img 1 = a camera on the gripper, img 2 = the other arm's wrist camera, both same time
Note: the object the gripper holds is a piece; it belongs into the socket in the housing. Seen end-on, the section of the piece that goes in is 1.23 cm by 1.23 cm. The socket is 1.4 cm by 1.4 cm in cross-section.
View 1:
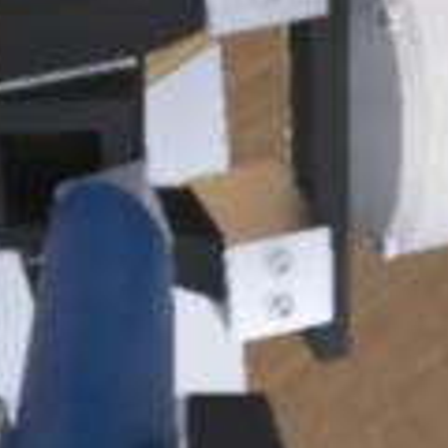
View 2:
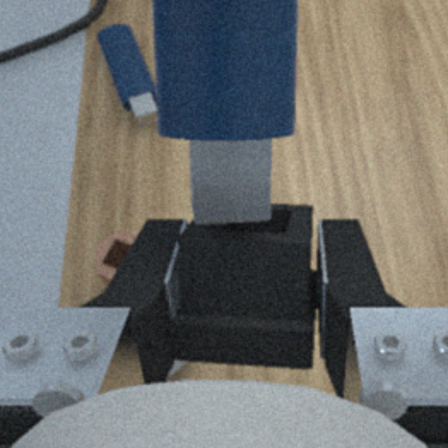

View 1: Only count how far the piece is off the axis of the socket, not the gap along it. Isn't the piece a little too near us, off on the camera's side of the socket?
No
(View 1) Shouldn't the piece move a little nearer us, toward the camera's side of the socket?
Yes
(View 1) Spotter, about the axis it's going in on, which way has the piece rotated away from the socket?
Counterclockwise
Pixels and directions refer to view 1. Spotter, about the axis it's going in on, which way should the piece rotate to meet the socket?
Clockwise
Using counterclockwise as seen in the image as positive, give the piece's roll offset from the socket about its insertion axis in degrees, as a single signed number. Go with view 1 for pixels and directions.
17.3
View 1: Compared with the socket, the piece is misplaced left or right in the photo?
Right
